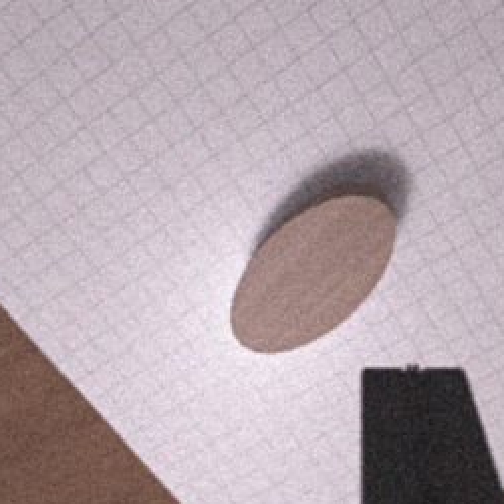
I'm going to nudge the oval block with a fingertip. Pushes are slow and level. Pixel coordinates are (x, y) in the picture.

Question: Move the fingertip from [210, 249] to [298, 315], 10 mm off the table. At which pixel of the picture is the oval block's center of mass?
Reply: [312, 268]

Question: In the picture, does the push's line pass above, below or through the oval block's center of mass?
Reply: Below it

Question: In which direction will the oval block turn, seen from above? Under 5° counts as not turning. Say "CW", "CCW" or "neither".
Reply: CCW
